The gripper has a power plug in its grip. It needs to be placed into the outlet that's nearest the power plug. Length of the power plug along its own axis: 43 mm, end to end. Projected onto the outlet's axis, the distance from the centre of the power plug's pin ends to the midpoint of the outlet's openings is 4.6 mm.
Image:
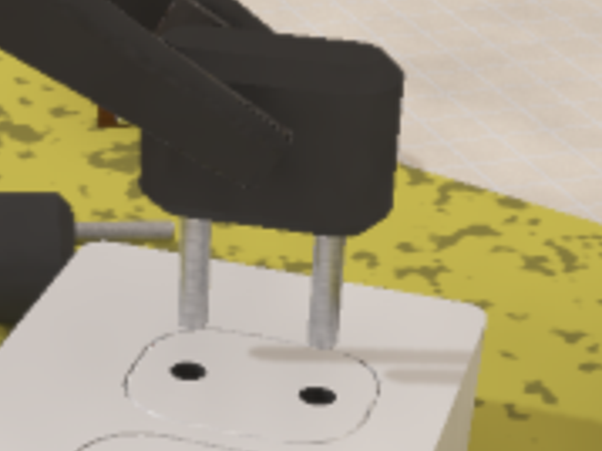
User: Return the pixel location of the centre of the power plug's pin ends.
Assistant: x=256, y=334
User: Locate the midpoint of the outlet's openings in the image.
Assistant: x=252, y=383
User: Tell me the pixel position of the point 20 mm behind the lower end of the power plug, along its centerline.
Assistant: x=263, y=206
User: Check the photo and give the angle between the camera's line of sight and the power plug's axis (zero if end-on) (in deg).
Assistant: 61.5
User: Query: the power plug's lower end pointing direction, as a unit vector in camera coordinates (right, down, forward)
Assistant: [0.02, 0.84, 0.54]
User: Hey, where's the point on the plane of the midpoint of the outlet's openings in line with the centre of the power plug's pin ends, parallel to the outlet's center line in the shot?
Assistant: x=254, y=362
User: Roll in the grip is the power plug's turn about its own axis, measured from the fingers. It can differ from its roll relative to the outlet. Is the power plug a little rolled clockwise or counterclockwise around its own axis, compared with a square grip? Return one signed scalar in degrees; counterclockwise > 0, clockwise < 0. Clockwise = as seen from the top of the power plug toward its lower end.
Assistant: 0.0
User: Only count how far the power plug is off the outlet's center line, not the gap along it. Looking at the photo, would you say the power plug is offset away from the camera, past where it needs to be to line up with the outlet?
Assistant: Yes
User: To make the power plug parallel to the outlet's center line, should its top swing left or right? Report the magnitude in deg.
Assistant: 1.2 degrees right
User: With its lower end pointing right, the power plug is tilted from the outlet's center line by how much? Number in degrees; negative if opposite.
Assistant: 1.2
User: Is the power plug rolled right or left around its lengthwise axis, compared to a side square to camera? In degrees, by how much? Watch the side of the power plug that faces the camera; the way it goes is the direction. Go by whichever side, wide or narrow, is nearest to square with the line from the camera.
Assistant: 12.5 degrees left
